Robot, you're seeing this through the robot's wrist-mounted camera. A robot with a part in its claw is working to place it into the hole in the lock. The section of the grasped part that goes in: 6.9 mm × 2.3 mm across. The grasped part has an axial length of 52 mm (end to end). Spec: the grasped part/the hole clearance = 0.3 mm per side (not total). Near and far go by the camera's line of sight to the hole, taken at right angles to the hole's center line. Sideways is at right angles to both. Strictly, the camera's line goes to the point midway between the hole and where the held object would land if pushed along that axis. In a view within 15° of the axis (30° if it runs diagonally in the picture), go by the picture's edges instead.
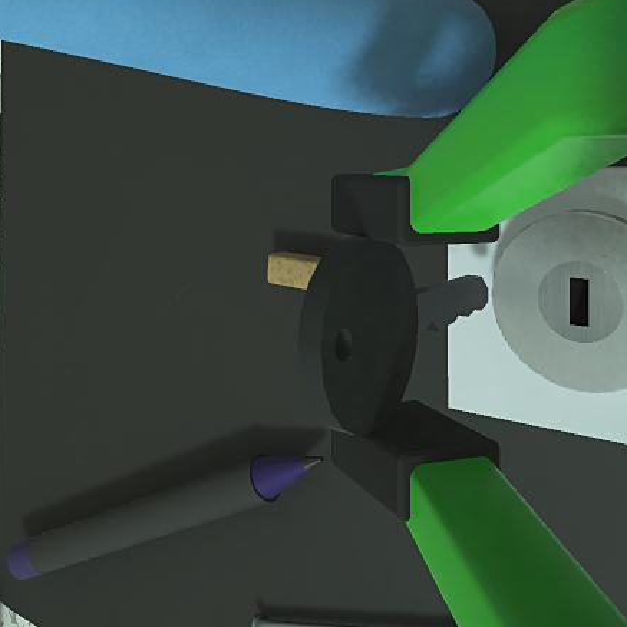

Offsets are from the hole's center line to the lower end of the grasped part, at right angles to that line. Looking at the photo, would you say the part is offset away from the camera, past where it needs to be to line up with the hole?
Yes
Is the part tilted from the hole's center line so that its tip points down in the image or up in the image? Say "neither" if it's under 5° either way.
neither
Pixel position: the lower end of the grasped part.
x=481, y=294
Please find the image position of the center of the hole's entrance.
x=579, y=302
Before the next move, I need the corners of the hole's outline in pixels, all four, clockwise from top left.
x=569, y=277, x=589, y=279, x=589, y=326, x=569, y=324
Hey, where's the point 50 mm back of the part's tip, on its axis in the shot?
x=316, y=348
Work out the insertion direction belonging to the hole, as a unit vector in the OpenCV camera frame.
[0.64, 0.00, 0.76]
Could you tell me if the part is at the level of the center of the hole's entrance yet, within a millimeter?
No
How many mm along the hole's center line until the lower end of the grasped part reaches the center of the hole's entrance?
4 mm
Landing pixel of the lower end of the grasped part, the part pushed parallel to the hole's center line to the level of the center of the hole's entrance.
x=490, y=291
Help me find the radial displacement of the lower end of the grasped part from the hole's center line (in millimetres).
14 mm
